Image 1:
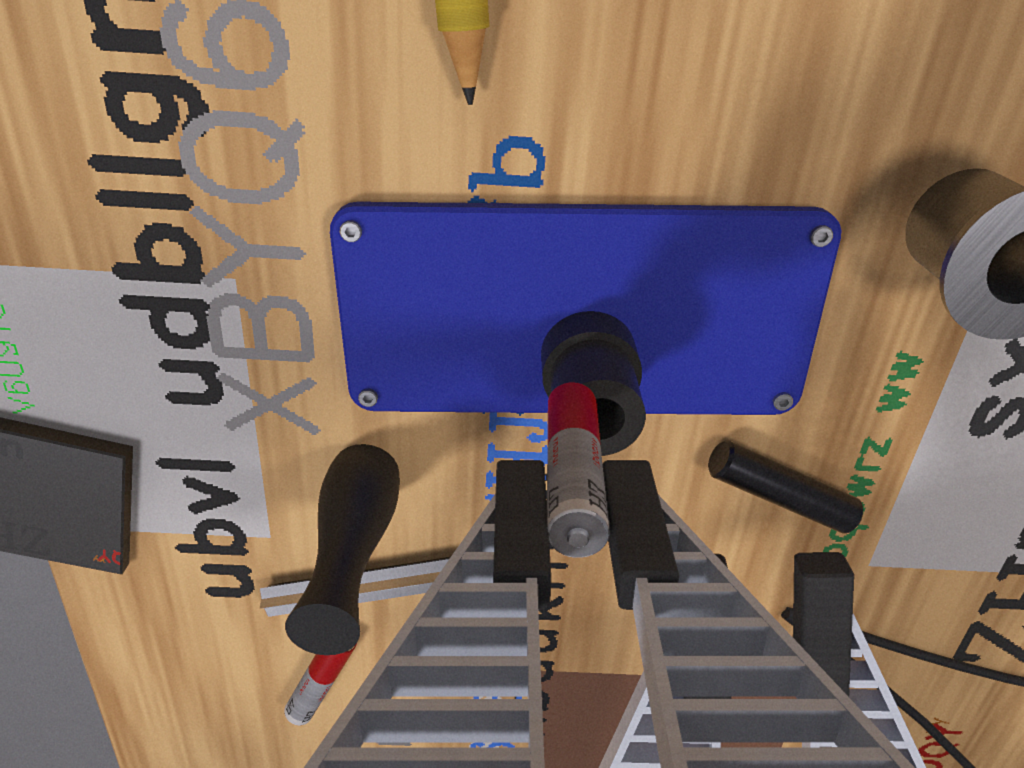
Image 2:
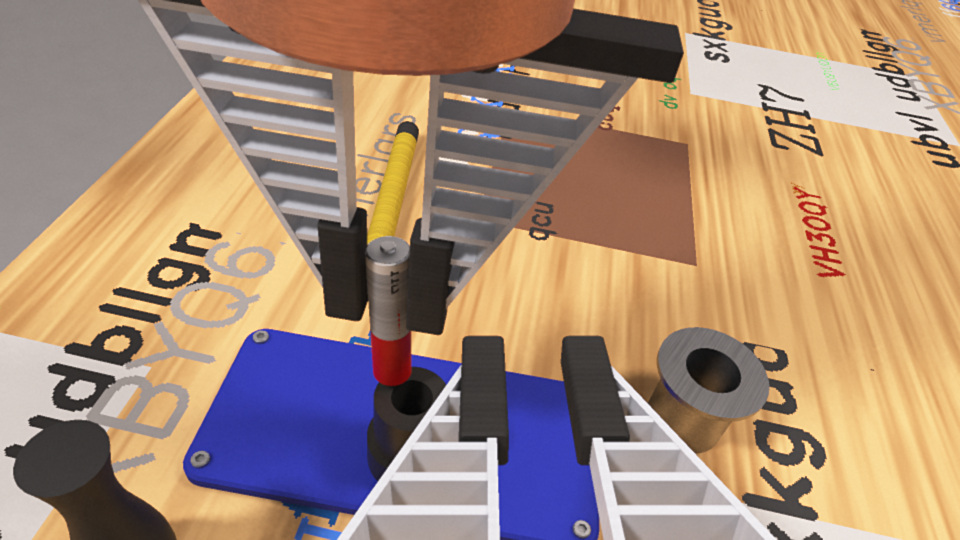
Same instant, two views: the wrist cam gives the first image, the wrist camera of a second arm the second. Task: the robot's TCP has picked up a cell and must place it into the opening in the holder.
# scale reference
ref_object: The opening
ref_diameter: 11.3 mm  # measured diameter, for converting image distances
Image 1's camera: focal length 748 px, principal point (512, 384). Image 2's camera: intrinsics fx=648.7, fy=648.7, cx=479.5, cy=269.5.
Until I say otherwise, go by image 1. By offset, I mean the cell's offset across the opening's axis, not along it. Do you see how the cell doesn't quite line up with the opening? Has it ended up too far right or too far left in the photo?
It's ended up too far left.

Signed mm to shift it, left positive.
-6 mm

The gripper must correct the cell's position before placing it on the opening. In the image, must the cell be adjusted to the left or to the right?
To the right

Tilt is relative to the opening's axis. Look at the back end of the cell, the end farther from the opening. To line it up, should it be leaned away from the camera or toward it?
Away

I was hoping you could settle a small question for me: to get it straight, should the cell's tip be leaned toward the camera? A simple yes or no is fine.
Yes

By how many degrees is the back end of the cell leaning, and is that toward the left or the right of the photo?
2°, toward the left.

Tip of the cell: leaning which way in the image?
Right

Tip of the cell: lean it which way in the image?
Left

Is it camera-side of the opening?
Yes.
